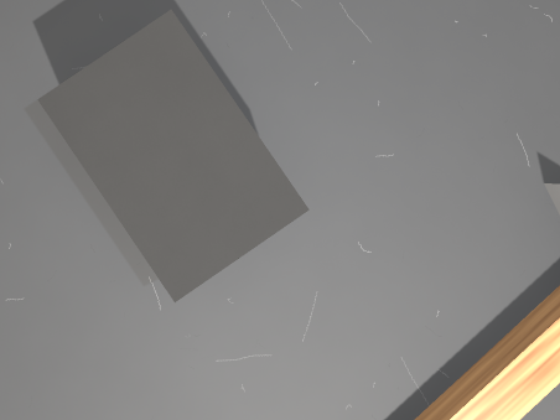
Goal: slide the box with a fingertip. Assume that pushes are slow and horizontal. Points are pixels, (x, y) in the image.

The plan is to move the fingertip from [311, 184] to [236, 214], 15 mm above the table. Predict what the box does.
It slides, and turns clockwise by about 20° (seen from above).
